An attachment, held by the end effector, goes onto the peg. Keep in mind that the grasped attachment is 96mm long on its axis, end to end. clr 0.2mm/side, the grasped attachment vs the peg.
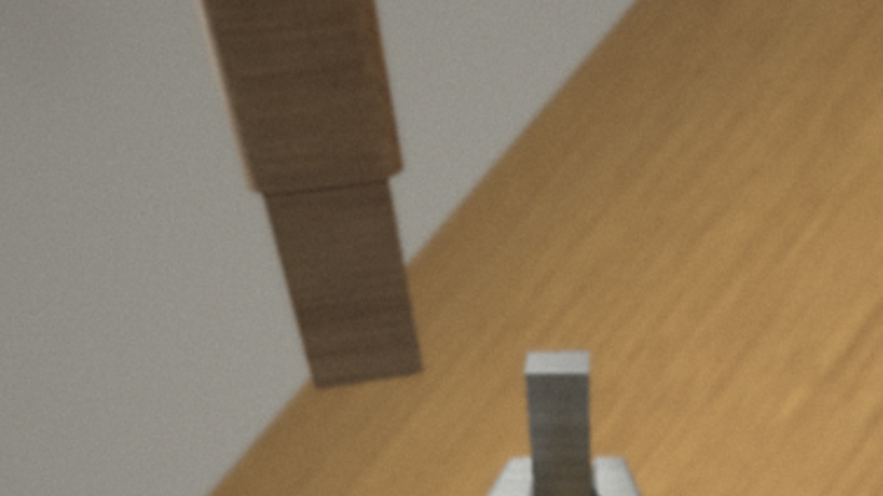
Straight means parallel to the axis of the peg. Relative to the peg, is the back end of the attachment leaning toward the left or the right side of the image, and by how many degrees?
Toward the left side, 2 degrees
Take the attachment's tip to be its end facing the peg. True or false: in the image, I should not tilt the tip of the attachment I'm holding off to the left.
False
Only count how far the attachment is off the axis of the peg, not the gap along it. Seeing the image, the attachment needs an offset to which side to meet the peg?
The right
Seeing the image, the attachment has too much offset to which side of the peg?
The left
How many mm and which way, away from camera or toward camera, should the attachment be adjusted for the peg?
3.6 mm toward the camera.
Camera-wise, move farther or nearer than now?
Nearer
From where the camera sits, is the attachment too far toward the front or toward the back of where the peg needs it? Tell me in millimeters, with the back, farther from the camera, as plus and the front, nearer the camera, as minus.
+3.6 mm
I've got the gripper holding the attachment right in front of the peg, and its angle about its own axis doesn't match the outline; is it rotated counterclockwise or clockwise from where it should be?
It's rotated 14° counterclockwise from where it should be.
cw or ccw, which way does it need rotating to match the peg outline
cw
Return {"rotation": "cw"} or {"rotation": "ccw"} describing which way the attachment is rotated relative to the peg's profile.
{"rotation": "ccw"}
